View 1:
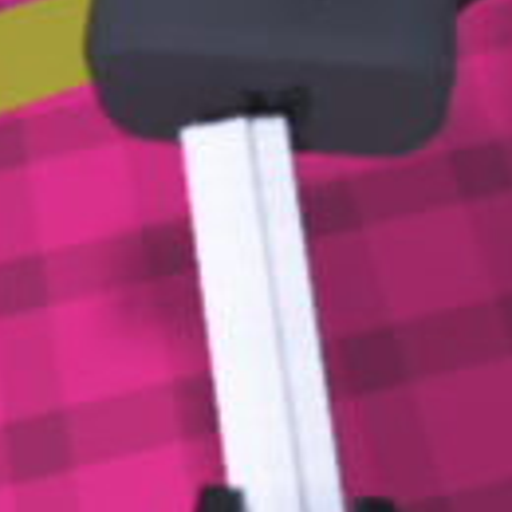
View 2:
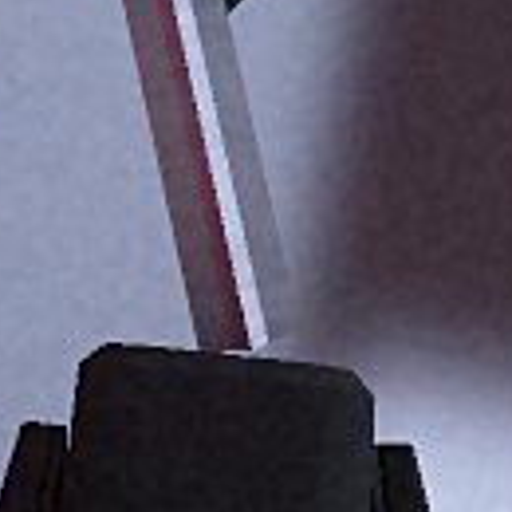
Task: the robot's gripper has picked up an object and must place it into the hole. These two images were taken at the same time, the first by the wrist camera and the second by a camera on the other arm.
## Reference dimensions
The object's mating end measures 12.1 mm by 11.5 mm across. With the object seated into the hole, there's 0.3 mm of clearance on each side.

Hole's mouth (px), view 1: (284, 106)
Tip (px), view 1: (229, 126)
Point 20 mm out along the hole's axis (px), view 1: (271, 272)
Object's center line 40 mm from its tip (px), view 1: (280, 487)
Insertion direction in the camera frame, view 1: [0.09, -0.86, 0.50]
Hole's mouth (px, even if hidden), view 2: (237, 368)
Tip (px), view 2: (250, 343)
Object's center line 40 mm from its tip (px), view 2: (176, 13)
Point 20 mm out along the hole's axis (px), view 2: (252, 191)
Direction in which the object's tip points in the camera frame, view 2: [0.22, 0.96, -0.19]
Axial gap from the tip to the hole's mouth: 3.4 mm
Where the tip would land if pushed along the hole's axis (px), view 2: (248, 373)
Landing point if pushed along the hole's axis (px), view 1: (231, 99)
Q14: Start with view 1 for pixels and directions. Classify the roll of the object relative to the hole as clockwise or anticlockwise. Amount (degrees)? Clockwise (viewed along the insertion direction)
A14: Anticlockwise, 2 degrees
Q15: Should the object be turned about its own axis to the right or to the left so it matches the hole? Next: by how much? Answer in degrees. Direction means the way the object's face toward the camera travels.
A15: Right, 2 degrees
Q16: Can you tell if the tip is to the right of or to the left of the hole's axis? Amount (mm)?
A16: Left, 6.2 mm
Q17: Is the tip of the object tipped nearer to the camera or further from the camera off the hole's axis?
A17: Nearer
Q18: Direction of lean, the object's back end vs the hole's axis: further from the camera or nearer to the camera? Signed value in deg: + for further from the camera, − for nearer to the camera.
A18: +17
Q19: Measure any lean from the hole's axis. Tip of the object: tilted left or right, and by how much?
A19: Left by 13°
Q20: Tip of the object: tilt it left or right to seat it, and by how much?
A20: Right by 13°
